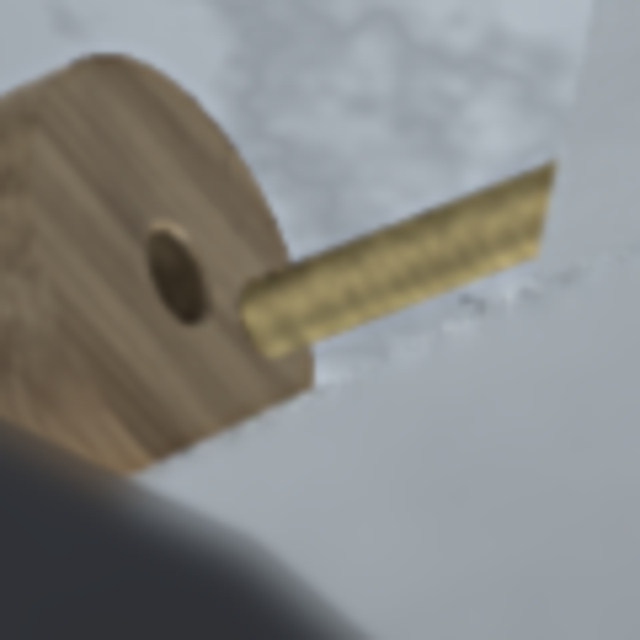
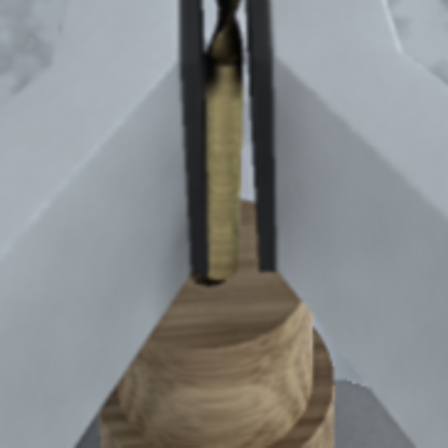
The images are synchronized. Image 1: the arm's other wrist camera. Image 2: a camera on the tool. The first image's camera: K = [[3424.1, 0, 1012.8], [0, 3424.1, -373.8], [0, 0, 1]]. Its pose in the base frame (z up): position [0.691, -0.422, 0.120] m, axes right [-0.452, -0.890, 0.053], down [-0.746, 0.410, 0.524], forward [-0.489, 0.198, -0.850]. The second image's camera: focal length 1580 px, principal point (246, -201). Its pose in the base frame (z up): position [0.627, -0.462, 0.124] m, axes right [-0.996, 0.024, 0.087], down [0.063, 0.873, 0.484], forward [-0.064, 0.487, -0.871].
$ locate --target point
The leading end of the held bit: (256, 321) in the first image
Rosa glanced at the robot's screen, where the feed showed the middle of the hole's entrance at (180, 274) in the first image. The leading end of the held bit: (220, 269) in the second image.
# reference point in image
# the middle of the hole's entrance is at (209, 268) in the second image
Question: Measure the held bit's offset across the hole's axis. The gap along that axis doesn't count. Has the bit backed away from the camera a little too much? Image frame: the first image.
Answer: No

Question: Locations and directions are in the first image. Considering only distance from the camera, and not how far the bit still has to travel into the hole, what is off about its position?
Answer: It is too close to the camera

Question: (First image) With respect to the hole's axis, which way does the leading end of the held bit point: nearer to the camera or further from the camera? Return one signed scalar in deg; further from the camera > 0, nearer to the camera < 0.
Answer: -1.7

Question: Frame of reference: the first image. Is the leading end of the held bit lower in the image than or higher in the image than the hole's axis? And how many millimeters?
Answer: Lower, 2.7 mm

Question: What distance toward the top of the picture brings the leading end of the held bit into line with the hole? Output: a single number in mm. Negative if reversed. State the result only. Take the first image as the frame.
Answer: 2.7
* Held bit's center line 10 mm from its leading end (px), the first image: (495, 228)
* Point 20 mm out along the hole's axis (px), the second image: (201, 90)
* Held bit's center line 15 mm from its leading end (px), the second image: (223, 132)
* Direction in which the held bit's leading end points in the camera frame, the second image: [-0.02, 0.88, 0.48]
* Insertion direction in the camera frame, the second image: [0.02, 0.87, 0.49]
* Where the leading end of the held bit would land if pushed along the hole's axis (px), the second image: (221, 298)
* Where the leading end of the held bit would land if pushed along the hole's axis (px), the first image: (177, 355)
